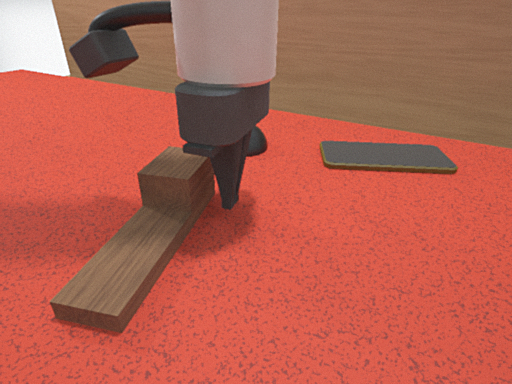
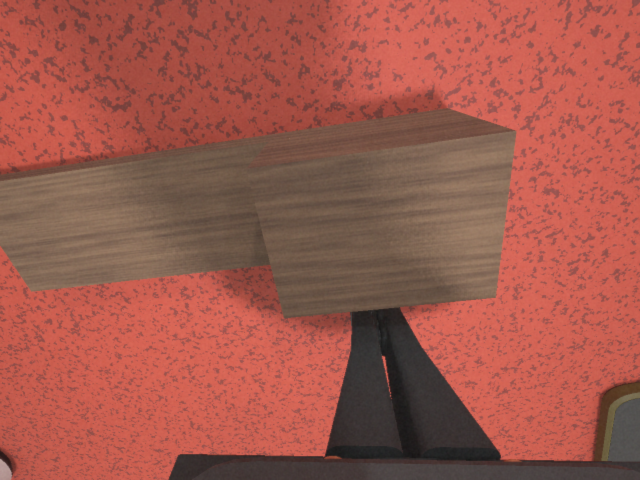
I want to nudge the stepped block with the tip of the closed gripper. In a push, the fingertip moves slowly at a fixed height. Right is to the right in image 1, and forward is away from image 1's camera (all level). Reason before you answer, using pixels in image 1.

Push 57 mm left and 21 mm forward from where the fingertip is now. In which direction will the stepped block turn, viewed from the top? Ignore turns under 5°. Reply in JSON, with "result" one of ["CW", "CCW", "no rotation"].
Center of mass: [165, 207]
Path: [230, 204] to [170, 191]
Looking along the push, its line passes 35 mm right of the center of mass.
Pushing on the right turns it counterclockwise.
Answer: {"result": "CCW"}
